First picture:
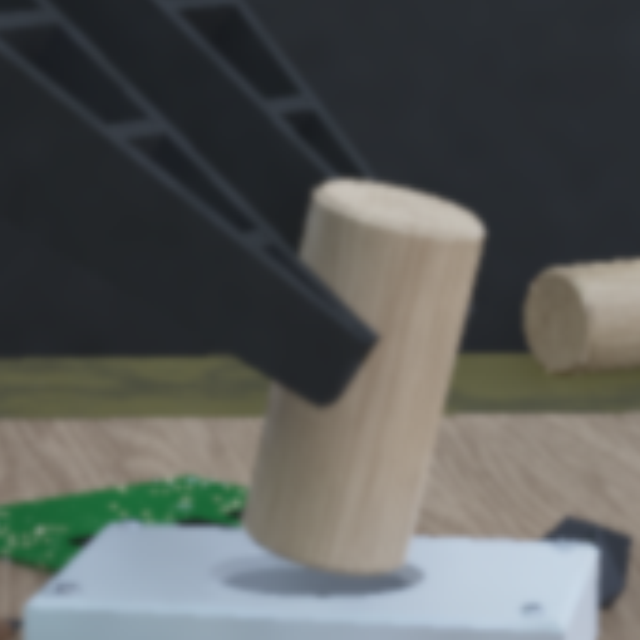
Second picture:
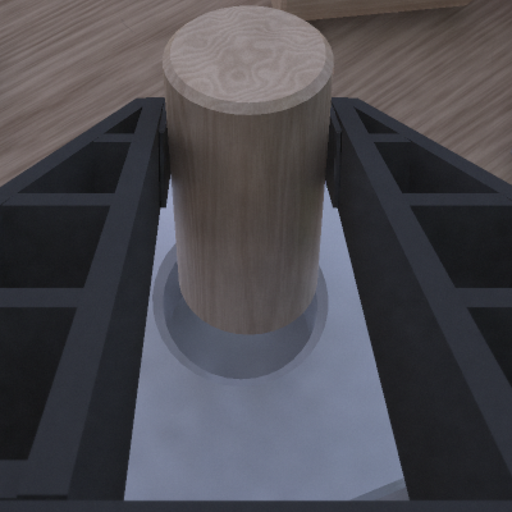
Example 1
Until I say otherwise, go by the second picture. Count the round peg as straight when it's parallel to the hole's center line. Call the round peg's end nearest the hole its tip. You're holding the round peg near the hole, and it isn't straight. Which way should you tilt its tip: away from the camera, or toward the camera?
away
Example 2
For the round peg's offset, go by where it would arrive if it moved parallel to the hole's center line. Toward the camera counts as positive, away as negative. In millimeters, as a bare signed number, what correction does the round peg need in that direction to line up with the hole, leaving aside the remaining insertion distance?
1.8
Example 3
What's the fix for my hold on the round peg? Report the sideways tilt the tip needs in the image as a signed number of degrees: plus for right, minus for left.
-2°
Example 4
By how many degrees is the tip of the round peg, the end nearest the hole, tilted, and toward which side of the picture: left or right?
2° to the right
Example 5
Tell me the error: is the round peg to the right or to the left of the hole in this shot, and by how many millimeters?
To the right, 1.3 millimeters
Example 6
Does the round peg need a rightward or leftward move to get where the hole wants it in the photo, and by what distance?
Leftward, 1.3 mm
